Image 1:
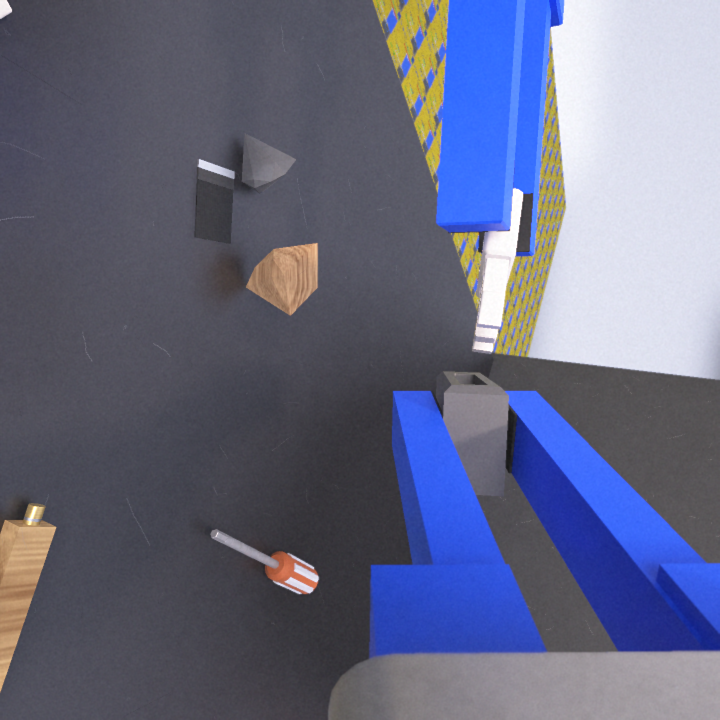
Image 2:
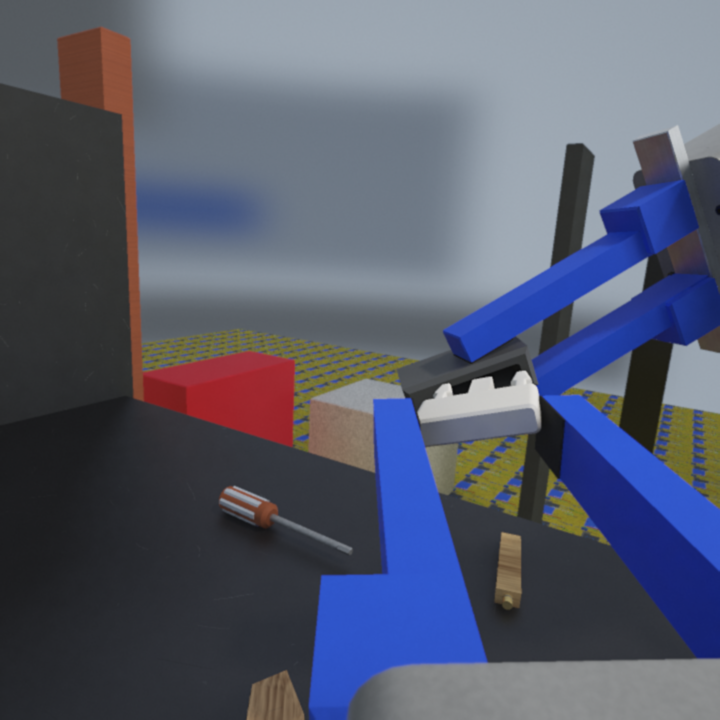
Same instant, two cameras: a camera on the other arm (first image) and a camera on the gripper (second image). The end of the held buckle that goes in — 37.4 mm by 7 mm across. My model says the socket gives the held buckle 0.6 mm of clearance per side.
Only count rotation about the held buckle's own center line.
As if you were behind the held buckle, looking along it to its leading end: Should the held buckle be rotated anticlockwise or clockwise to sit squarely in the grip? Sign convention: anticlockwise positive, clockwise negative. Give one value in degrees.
-14.4
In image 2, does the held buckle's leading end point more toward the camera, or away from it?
away
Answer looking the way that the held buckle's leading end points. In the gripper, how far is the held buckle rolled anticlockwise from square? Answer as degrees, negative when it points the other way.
14.4
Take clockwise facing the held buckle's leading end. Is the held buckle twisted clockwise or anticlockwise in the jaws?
clockwise
